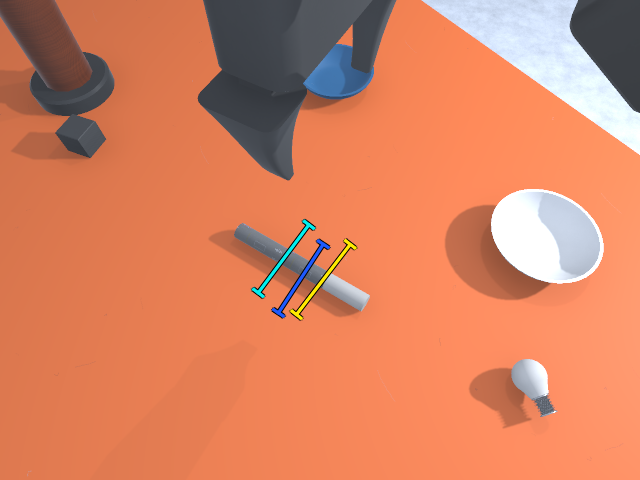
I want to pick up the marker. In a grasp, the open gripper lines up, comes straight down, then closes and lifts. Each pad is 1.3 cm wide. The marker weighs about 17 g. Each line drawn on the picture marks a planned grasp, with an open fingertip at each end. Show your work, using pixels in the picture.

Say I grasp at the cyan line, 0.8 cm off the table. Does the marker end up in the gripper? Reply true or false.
Open fingertips: (258, 292) and (308, 224)
Way in: clear.
The fingers overlap it by 0.8 cm from their tips.
Width at the pads: 1.5 cm
Once gripped, the pads press on it head-on.
Weight: about 17 g
Center of mass: (300, 265), 1.7 cm horizontally from the middle of where it's gripped
The pads can hold that.
Answer: true
